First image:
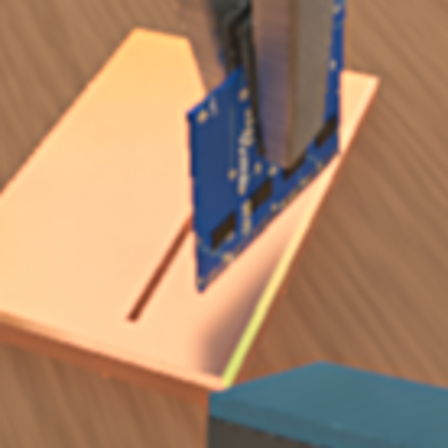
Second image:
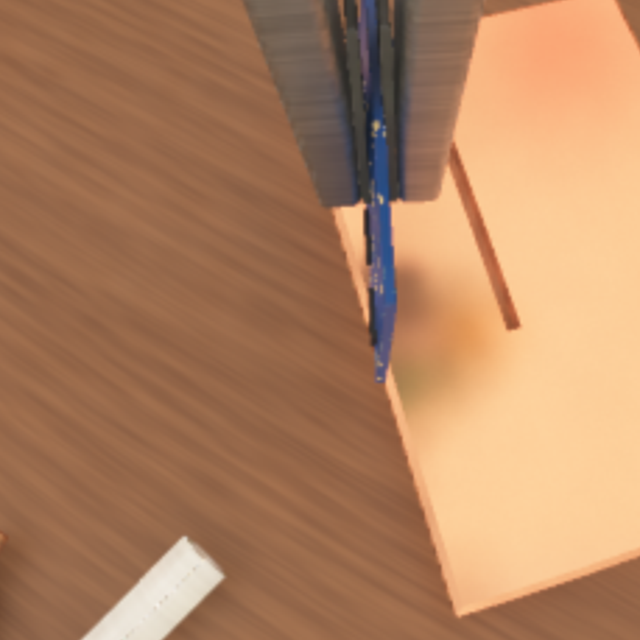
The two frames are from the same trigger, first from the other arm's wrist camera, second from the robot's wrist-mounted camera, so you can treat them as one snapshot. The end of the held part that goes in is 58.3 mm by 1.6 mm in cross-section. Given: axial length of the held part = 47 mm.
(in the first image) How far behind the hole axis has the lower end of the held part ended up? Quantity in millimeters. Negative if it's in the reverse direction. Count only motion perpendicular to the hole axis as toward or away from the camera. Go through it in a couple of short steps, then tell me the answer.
The first image: bottom at [273, 219], hole at [184, 231]
The second image: bottom at [371, 226], hole at [464, 187]
Let g be the gap along the axis, d the offset away from the first image's camera, and s the offset to the right in the first image
s ≈ 20.4 mm
In the first image it looks 1.9 mm out along the axis: 0.73 g + 0.69 d - 0.04 s = 1.9
In the second image it looks -9.5 mm out along the axis: 0.44 g - 0.6 d - 0.67 s = -9.5
Solving: g = 6.1 mm, d = -2.5 mm
Final answer: -2.5
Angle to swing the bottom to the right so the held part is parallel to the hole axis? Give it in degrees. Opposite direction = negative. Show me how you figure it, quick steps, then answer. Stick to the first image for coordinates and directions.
Bottom at [273, 219]
10 mm back along its center line: [273, 185]
If it were straight, that would be at [273, 186]
The difference has a component of 0.6 px to the left
At about 4.53 px/mm, that's 0.6 / 4.53 = 0.1 mm
Its top leans asin(0.1 / 10) = 1° that way, so its bottom points to the right
Final answer: -1
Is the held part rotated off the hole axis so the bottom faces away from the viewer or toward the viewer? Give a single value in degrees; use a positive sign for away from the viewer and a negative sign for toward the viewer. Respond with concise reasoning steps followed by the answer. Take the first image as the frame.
If it were straight, the held part would be seen about 47° from end-on
It's seen about 50° from end-on
Its top leans 50 - 47 = 3° away from the viewer, so its bottom points toward the viewer
Final answer: -3
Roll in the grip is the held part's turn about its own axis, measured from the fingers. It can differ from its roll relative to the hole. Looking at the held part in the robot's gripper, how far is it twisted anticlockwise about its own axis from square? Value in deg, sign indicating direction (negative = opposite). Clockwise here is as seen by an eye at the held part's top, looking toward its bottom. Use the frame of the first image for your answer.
0
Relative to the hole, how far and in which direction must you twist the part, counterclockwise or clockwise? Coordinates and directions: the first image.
Twist it 13° counterclockwise.
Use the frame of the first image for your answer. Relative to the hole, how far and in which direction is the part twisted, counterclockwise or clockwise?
It's twisted 13° clockwise.
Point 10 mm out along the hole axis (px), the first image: [183, 199]
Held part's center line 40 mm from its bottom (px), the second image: [376, 123]
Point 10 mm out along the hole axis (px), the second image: [467, 164]
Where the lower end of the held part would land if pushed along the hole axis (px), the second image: [372, 238]
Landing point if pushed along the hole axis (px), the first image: [273, 238]
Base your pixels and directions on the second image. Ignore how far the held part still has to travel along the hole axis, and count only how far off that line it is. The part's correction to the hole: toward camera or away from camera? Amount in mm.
Away from camera, 11.7 mm.
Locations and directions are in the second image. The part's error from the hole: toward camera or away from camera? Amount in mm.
Toward camera, 11.7 mm.
